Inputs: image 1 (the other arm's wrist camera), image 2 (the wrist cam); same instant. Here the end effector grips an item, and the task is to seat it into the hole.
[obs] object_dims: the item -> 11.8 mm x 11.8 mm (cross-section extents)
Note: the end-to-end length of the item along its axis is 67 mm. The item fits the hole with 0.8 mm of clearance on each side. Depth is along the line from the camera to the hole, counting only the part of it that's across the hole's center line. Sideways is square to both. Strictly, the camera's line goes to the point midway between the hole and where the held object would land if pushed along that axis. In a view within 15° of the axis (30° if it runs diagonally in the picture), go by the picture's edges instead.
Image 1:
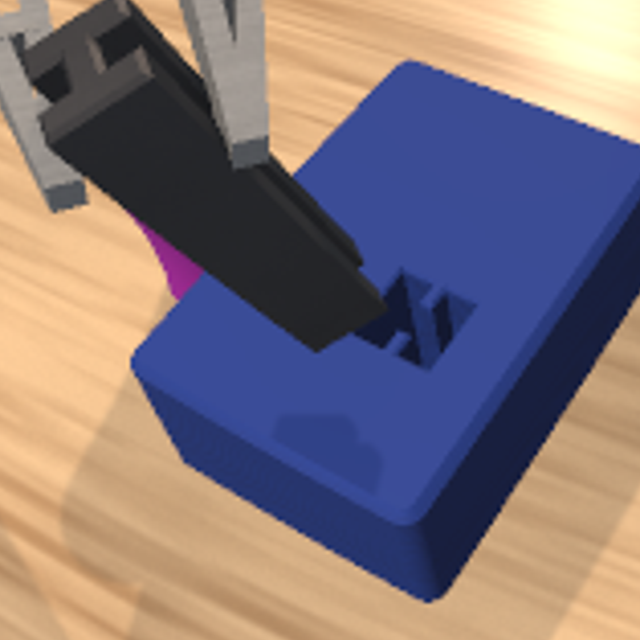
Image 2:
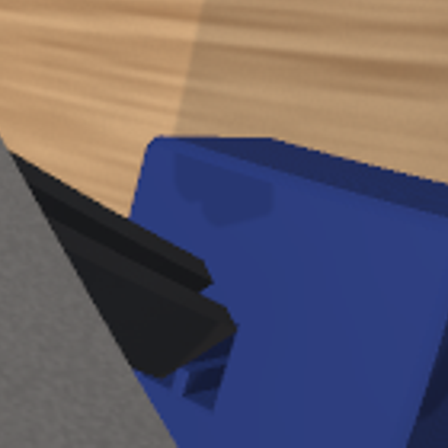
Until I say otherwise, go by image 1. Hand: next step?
Swing the item's rear end 14.5° right and 15.2° away from the camera, pivoting on its tip. Turn it 34.2° counterclockwise, as seen from its rear end. Shift the item 10.3 mm right and 1.6 mm away from the camera. Then push it straight in.
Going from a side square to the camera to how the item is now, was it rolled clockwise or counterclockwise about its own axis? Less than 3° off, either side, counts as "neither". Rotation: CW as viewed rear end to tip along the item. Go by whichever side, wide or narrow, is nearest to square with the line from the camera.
clockwise
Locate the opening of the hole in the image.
(415,317)
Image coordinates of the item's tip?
(337,298)
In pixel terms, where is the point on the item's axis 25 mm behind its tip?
(262,232)
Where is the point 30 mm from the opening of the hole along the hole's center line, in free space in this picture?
(387,177)
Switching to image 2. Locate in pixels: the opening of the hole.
(186,352)
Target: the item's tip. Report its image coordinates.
(185,320)
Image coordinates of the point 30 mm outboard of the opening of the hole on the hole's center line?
(26,378)
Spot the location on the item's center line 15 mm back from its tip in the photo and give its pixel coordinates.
(121,291)
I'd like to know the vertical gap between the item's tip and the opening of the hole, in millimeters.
10.6 mm
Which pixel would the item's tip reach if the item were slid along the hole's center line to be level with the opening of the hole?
(235,312)
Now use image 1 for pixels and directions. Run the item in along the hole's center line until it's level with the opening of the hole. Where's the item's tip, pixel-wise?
(349,342)
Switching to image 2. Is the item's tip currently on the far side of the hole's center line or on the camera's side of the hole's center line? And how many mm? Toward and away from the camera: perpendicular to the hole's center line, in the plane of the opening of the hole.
camera's side, 9.4 mm
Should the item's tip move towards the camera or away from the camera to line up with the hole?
away
